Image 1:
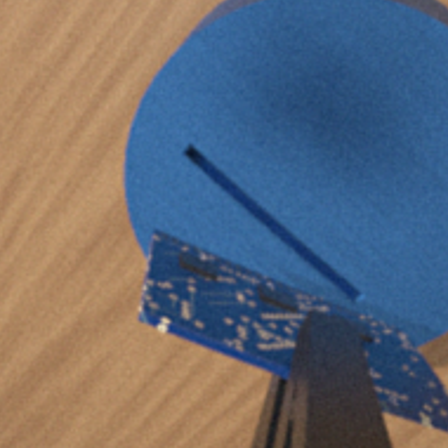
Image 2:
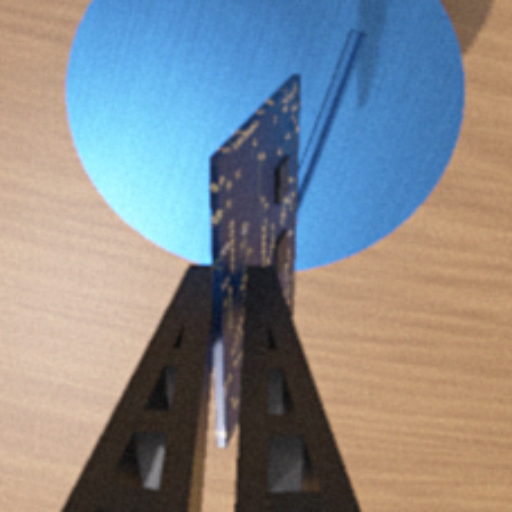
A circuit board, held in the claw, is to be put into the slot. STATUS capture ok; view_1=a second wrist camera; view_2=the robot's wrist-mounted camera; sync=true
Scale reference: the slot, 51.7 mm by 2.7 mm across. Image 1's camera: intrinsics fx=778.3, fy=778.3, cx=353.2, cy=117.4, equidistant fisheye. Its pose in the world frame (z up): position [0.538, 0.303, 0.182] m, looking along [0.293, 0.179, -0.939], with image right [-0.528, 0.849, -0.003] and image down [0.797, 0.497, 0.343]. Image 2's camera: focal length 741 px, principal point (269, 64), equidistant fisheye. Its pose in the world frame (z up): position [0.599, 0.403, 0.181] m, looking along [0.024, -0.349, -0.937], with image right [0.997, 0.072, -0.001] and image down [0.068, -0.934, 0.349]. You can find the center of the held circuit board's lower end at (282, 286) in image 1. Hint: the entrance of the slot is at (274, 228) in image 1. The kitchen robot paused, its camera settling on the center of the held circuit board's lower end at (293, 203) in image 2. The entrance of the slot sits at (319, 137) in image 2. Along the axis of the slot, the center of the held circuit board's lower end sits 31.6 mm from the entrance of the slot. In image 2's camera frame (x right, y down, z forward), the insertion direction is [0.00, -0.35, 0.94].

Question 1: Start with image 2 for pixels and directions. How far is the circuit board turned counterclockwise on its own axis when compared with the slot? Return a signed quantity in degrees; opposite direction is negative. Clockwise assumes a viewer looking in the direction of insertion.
18
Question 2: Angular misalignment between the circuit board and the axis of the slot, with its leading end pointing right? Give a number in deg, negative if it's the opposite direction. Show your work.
Leading end at (293, 203)
30 mm back along its center line: (241, 286)
If it were straight, that would be at (299, 304)
The difference has a component of 56.0 px left
At about 6.62 px/mm, that's 56.0 / 6.62 = 8.5 mm
Its tail end leans asin(8.5 / 30) = 16° that way, so its leading end points right
Final answer: 16
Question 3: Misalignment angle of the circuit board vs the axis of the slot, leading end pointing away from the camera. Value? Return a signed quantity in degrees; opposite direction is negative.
7
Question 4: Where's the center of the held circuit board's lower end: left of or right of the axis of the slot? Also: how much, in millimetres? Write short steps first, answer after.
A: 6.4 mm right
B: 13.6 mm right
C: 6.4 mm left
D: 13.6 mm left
Leading end at (293, 203), slot at (319, 137)
Gap along the axis ≈ 31.6 mm
Pushed straight in, it lands at (289, 130)
Its miss has a component of 28.5 px left
Scale that way ≈ 4.45 px/mm
Offset = 28.5 / 4.45 = 6.4 mm
Final answer: C
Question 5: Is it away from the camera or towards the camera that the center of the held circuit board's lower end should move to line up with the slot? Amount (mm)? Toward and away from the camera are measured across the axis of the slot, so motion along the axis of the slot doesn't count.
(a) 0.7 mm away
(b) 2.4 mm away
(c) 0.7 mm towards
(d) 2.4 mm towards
b
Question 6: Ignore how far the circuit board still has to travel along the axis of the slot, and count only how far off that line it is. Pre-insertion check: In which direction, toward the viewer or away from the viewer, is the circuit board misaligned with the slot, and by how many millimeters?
Toward the viewer, 2.4 mm
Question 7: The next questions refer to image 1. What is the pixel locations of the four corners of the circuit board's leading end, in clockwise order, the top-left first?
(157, 229), (402, 329), (398, 336), (154, 237)
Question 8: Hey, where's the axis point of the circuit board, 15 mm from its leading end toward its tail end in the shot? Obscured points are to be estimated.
(293, 317)
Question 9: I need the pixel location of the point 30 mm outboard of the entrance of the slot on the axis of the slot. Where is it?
(259, 304)
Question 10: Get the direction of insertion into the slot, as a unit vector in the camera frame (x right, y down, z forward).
[0.00, -0.34, 0.94]
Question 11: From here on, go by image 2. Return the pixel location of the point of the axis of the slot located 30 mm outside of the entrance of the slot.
(328, 206)
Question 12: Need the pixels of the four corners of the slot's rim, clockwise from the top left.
(352, 32), (364, 35), (288, 230), (278, 227)
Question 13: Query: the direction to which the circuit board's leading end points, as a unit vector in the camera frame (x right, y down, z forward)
[0.29, -0.26, 0.92]
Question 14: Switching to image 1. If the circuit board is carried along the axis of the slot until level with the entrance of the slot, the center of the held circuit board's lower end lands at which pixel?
(294, 208)
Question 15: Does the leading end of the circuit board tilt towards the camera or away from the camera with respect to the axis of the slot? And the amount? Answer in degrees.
15 deg away
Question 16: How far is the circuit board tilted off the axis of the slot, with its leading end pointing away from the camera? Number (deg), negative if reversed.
15
